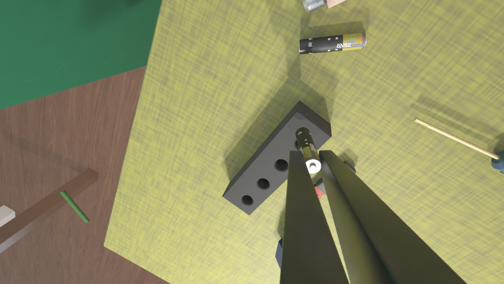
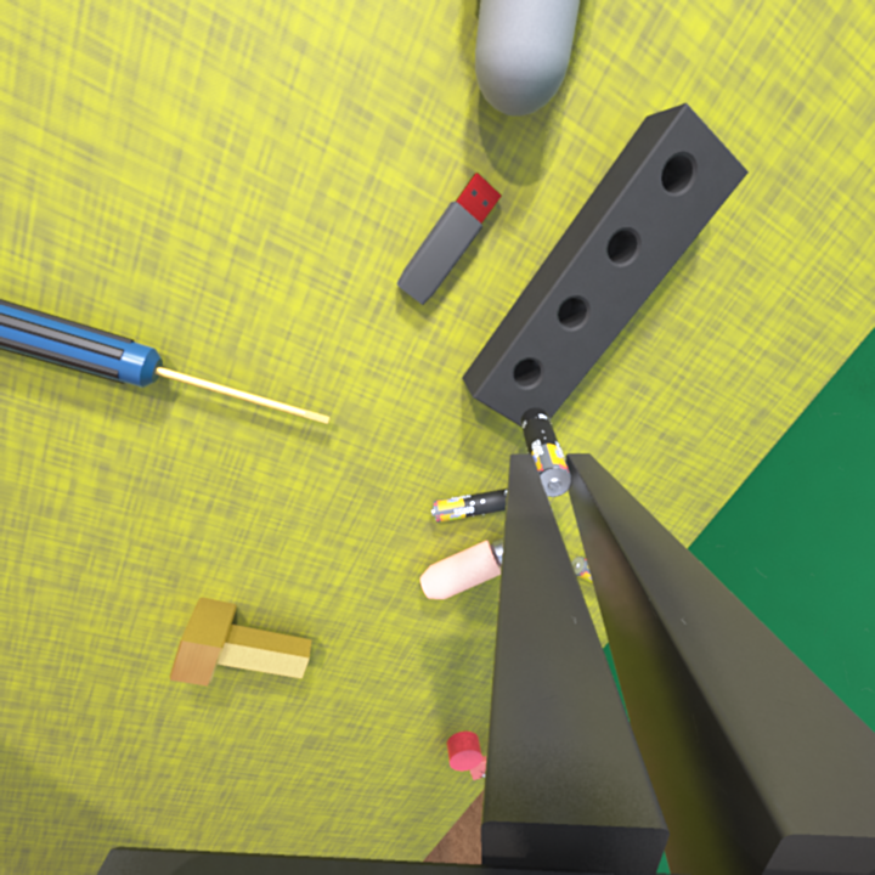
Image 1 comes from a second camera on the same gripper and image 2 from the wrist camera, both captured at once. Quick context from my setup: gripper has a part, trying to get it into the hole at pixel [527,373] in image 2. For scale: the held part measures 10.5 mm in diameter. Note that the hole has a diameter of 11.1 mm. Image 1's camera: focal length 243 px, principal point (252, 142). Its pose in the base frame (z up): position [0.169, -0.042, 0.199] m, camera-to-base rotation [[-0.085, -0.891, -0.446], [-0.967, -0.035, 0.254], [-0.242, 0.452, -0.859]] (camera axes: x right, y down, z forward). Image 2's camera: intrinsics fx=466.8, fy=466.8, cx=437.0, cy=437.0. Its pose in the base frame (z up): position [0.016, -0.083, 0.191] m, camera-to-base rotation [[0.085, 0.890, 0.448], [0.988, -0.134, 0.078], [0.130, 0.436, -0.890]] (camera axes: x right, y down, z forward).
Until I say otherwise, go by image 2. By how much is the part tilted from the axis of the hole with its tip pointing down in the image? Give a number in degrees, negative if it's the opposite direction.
-1
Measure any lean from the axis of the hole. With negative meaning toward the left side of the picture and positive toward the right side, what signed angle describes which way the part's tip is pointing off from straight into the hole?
+11°
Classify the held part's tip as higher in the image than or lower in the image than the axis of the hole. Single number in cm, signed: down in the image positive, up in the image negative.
1.44
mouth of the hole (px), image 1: (302, 144)
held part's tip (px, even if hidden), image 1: (302, 133)
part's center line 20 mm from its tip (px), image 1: (306, 146)
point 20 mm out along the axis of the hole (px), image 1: (300, 156)
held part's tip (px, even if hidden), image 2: (534, 419)
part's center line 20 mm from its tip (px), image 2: (542, 444)
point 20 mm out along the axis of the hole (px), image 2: (545, 391)
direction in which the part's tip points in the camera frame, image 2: [0.06, -0.45, 0.89]
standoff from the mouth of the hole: 1.15 cm
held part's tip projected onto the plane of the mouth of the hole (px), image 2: (525, 408)
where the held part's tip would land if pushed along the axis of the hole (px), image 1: (303, 127)
